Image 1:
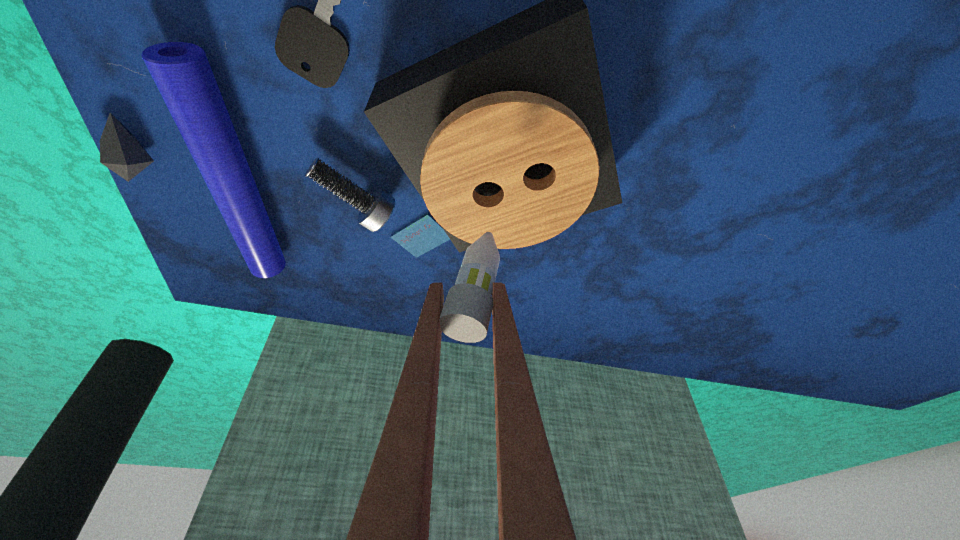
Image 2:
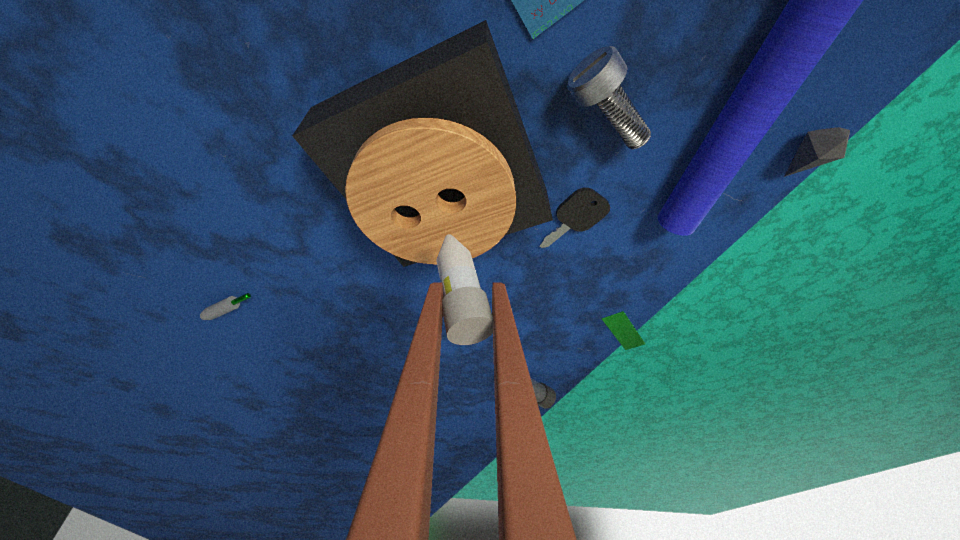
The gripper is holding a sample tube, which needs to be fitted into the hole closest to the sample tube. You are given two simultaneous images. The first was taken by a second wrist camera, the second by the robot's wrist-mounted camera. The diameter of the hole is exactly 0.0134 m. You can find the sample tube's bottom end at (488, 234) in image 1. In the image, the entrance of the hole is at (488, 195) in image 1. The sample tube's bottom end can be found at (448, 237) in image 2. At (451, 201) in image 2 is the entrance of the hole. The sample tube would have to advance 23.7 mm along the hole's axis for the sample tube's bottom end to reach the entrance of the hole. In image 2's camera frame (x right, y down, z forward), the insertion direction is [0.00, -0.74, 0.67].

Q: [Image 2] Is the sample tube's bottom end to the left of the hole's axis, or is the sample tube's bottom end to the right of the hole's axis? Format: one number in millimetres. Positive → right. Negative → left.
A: 0.2
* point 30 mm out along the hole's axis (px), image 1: (489, 245)
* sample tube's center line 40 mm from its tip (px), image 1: (464, 319)
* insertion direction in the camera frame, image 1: [0.00, -0.75, 0.66]
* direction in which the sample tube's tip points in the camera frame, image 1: [0.21, -0.73, 0.65]
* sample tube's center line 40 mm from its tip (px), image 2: (469, 322)
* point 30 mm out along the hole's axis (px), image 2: (447, 250)
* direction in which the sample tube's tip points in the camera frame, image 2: [-0.21, -0.73, 0.65]
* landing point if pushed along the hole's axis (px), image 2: (451, 199)
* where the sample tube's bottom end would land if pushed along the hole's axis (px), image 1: (487, 196)
